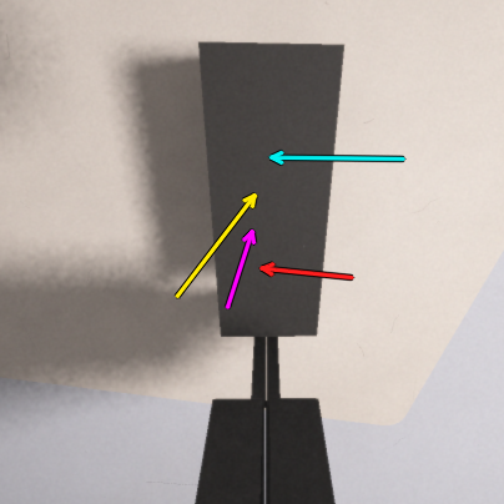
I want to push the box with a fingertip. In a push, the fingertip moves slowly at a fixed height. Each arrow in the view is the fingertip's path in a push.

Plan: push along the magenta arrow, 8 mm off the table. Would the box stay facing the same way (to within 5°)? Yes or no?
Yes
